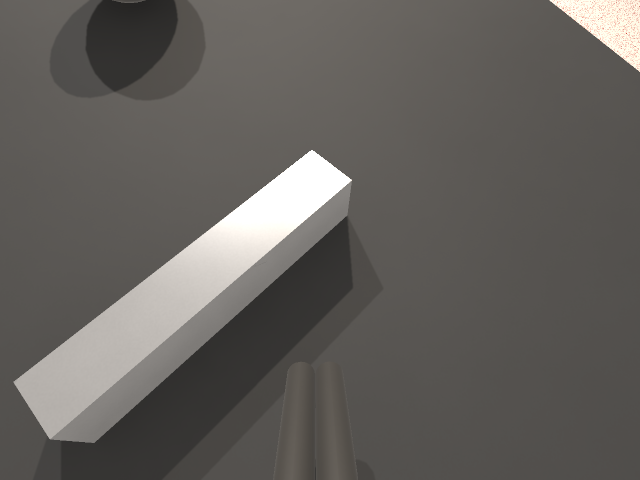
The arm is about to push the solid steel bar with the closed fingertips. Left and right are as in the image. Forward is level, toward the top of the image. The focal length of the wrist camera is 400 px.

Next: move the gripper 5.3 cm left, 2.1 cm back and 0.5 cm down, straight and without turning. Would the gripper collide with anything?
No

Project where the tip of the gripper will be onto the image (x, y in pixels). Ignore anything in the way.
[134, 459]
